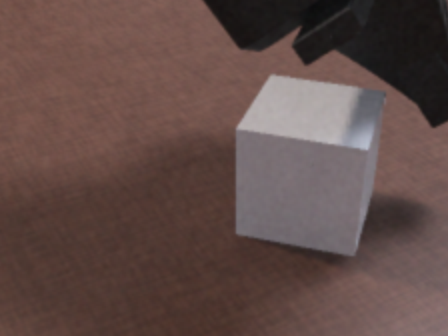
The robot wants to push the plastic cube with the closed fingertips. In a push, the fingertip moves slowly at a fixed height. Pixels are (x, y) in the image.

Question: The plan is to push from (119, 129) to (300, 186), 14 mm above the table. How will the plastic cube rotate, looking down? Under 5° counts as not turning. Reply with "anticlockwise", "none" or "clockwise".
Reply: anticlockwise
